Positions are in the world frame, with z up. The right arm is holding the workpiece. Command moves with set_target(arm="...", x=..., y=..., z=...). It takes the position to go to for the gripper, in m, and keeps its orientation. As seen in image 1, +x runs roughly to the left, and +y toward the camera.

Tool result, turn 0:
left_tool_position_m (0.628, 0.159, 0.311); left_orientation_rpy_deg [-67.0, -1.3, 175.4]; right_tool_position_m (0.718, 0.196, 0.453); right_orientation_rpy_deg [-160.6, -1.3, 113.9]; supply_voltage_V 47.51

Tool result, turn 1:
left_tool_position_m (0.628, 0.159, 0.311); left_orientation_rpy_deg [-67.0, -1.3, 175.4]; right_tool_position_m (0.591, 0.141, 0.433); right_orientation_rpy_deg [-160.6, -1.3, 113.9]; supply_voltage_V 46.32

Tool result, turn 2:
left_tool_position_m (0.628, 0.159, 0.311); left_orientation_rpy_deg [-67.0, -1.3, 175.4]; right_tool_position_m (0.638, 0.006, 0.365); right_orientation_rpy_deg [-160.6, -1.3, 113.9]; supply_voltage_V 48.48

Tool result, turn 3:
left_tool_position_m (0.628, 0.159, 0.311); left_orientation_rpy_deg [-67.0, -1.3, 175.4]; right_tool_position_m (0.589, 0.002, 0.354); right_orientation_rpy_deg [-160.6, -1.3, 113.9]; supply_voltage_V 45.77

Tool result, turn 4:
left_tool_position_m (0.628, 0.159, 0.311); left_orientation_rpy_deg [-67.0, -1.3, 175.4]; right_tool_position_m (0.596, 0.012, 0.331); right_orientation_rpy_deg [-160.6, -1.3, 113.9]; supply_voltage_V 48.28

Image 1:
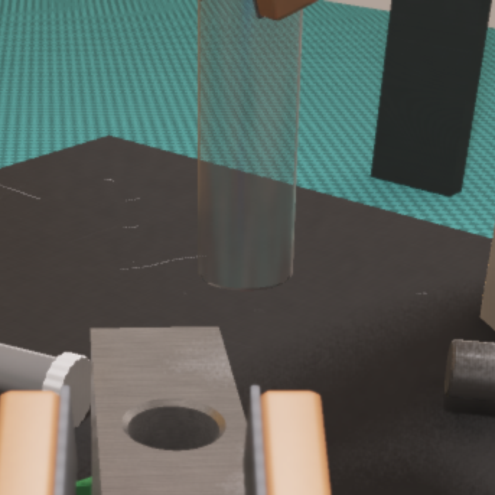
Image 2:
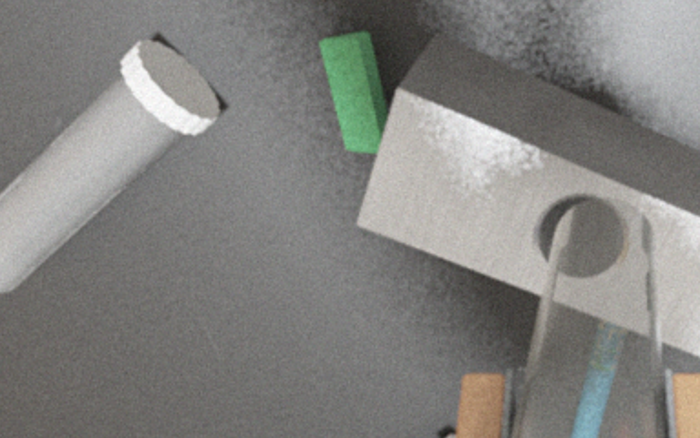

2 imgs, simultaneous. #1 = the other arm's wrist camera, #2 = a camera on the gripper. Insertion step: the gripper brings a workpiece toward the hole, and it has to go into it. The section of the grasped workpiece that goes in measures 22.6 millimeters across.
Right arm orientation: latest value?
[-160.6, -1.3, 113.9]
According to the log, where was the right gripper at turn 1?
(0.591, 0.141, 0.433)
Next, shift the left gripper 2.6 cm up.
set_target(arm="left", x=0.628, y=0.159, z=0.337)
